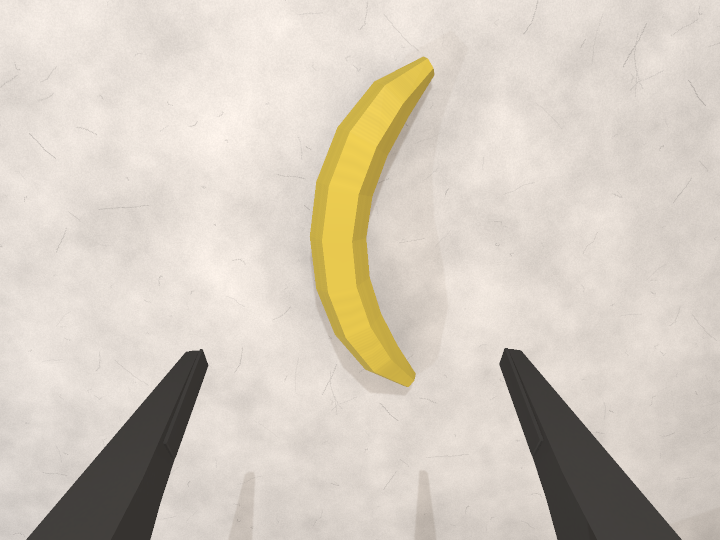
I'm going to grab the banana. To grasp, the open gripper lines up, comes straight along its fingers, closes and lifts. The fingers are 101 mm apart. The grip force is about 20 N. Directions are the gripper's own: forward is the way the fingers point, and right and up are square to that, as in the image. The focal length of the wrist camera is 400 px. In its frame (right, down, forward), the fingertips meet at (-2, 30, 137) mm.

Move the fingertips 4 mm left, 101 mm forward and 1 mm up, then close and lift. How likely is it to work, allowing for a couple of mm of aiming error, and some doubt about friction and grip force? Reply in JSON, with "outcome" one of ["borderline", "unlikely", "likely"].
{"outcome": "borderline"}

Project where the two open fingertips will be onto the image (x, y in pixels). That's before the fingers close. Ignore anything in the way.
(252, 207) and (439, 207)

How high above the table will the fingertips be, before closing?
20 mm
